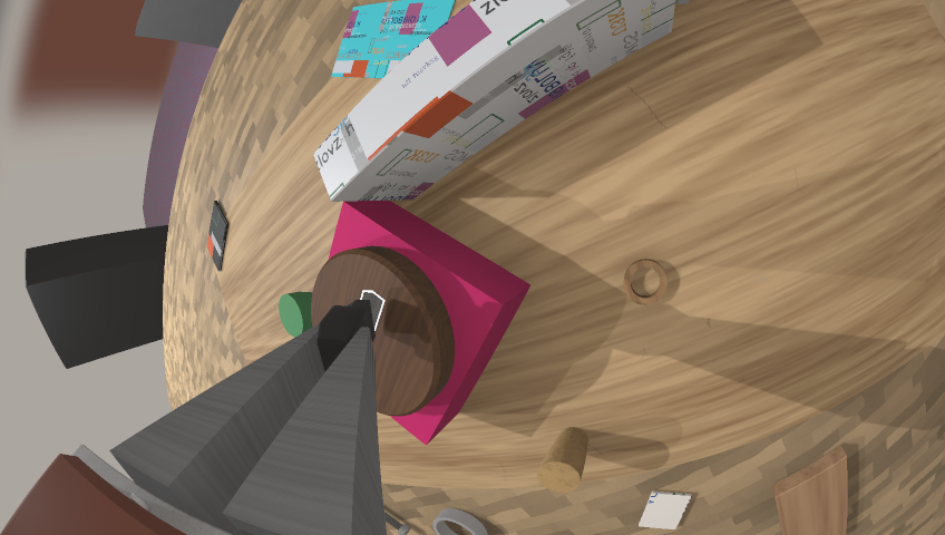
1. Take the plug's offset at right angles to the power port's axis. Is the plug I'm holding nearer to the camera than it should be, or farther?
It's nearer than it should be.

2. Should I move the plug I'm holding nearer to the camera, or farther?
I should move it farther.

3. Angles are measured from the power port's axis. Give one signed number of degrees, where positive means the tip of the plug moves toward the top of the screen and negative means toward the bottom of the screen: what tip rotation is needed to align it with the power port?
-20

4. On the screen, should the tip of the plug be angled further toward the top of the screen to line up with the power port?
No

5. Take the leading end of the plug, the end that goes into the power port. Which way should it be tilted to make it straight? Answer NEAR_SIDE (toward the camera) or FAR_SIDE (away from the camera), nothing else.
NEAR_SIDE

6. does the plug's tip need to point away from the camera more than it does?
no

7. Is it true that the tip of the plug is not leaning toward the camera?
Yes

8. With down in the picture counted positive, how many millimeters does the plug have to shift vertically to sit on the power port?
-2 mm

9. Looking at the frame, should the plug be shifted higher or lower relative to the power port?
Higher

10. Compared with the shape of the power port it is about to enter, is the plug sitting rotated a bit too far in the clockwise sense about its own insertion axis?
No

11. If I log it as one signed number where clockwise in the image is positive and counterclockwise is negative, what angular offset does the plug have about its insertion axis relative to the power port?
-23°
